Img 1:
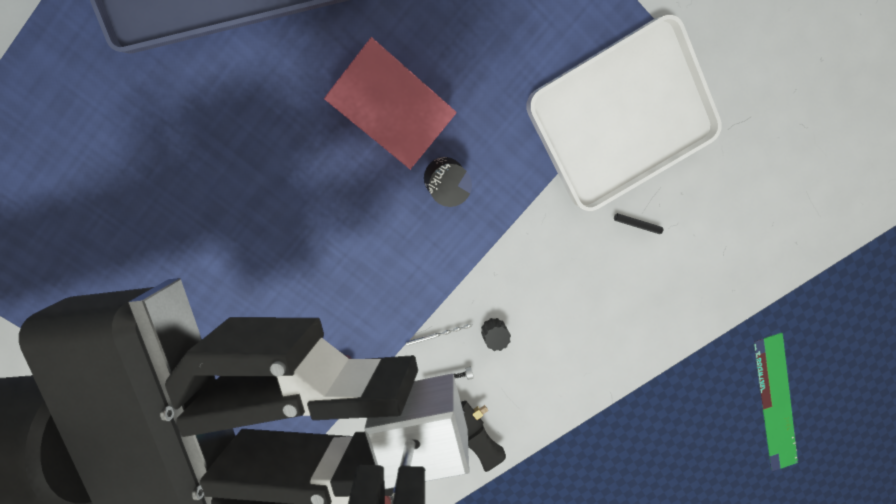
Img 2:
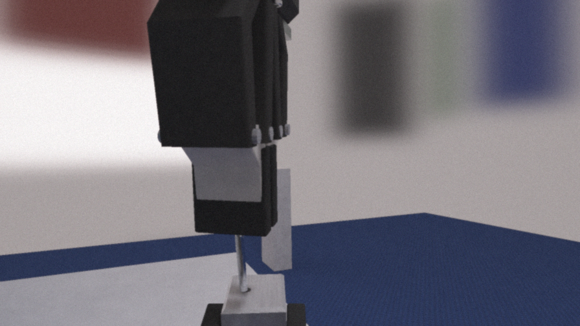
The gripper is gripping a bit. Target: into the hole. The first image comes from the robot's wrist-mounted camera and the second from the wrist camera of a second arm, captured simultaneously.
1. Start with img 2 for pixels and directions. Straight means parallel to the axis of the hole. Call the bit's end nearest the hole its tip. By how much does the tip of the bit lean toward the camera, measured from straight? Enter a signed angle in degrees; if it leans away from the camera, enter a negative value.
-3°

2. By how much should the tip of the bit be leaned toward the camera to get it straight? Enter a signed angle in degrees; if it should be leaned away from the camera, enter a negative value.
3°

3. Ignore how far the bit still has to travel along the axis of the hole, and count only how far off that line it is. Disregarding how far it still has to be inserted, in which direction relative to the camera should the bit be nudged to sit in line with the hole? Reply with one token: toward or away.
away

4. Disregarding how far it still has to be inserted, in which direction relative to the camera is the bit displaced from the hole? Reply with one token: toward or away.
toward

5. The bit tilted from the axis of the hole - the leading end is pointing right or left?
Right

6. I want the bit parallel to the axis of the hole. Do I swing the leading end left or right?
Left

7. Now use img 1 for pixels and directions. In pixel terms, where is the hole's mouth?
[414, 444]

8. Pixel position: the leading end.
[410, 443]

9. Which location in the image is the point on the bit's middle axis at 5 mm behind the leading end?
[407, 453]

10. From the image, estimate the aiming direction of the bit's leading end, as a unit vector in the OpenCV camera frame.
[0.08, -0.27, 0.96]

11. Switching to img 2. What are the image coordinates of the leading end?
[243, 290]

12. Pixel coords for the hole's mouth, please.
[246, 289]

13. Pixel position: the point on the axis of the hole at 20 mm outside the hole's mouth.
[245, 241]

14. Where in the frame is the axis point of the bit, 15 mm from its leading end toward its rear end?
[240, 254]

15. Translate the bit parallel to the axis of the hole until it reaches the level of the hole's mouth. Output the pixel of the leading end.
[243, 291]

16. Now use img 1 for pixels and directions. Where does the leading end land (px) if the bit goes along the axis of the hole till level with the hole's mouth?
[410, 442]

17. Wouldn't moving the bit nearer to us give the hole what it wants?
No

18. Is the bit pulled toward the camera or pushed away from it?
pulled

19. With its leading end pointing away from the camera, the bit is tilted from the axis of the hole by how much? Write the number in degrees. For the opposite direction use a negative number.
1
